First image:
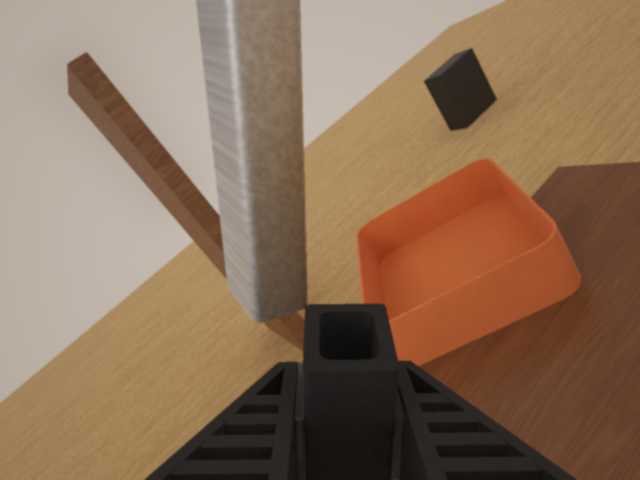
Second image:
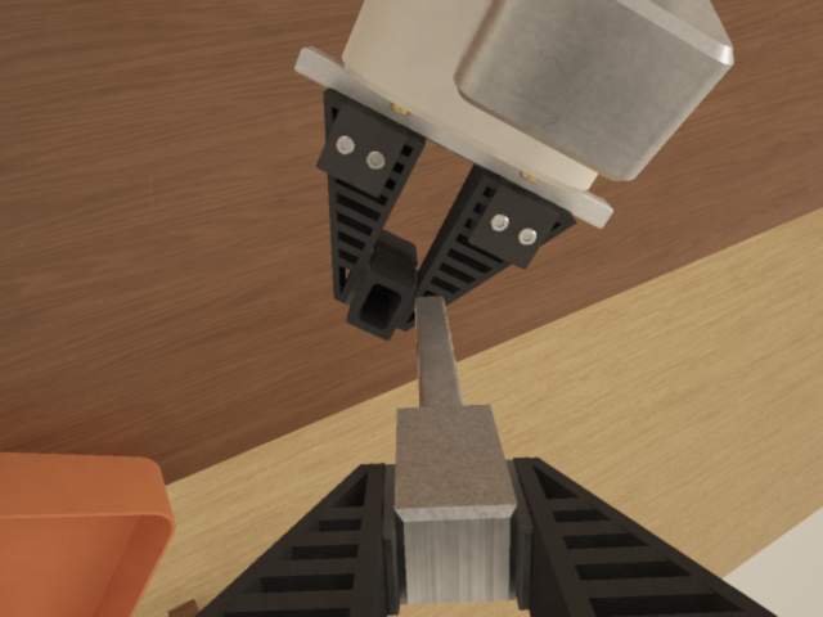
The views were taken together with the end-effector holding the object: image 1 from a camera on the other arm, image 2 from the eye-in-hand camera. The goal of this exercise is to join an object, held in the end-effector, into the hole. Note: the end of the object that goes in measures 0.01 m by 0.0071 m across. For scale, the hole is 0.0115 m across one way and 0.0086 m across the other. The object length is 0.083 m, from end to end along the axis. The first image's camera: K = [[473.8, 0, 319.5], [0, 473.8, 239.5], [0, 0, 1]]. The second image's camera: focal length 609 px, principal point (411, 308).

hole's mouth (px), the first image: (347, 333)
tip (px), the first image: (266, 296)
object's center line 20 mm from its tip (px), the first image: (255, 133)
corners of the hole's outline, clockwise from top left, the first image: (318, 311), (373, 311), (381, 359), (318, 360)
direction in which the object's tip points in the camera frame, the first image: [0.01, 0.90, 0.44]
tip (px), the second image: (429, 315)
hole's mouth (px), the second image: (379, 306)
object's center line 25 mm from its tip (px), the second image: (434, 357)
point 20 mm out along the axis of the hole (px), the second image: (376, 335)
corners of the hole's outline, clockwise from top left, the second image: (374, 281), (404, 295), (385, 331), (355, 318)
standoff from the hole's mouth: 11 mm
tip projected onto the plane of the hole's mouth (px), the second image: (428, 300)
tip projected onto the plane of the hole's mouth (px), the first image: (271, 367)
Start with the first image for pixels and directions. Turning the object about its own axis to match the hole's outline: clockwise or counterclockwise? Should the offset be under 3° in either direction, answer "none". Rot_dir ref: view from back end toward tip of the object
clockwise
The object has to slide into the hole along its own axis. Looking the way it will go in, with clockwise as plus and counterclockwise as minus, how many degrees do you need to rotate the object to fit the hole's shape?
+29°
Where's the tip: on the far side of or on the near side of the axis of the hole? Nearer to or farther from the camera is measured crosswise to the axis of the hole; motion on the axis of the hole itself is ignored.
near side
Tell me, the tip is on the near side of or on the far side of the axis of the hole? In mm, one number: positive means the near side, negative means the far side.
7
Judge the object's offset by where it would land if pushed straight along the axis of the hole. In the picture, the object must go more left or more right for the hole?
More right
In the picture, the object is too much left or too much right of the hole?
Too much left
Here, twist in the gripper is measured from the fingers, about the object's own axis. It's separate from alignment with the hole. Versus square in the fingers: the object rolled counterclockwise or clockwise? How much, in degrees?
0°
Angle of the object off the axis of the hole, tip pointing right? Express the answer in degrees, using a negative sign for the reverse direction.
0
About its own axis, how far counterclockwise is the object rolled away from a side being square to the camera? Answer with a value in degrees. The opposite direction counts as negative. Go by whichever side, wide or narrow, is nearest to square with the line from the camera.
21
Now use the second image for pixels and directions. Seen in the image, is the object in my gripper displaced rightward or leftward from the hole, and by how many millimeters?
Rightward, 13 mm
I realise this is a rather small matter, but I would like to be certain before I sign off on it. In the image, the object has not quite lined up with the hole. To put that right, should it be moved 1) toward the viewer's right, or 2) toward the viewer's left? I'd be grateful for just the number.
2
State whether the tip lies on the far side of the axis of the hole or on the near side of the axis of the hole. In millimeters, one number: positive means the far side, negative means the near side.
-2
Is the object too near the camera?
Yes
